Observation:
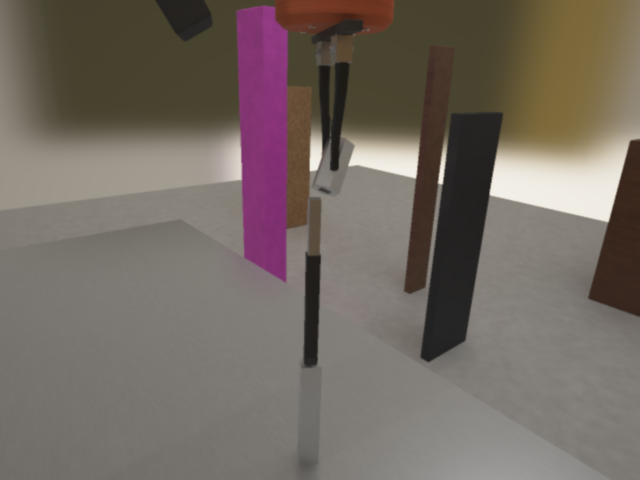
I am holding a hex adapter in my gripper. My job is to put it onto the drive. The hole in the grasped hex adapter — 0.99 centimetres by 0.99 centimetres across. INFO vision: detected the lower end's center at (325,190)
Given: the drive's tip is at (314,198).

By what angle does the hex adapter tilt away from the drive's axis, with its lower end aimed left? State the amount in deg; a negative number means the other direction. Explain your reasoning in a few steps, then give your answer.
Lower end at (325,190)
30 mm back along its center line: (336,155)
If it were straight, that would be at (326,151)
The difference has a component of 10.9 px right
At about 1.31 px/mm, that's 10.9 / 1.31 = 8.3 mm
Its tail end leans asin(8.3 / 30) = 16° that way, so its lower end points left
Answer: +16

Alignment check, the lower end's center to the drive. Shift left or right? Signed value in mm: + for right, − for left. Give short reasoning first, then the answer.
Lower end at (325,190), drive at (314,198)
Gap along the axis ≈ 6.1 mm
Pushed straight on, it lands at (324,198)
Its miss has a component of 10.0 px right
Scale that way ≈ 1.3 px/mm
Offset = 10.0 / 1.3 = 7.7 mm
Answer: -7.7

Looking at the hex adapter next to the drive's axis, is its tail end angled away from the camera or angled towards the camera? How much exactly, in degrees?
Away, 30°

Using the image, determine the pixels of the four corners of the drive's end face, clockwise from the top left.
(307,197), (319,196), (321,200), (309,200)

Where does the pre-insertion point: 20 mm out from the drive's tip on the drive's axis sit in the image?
(315,172)
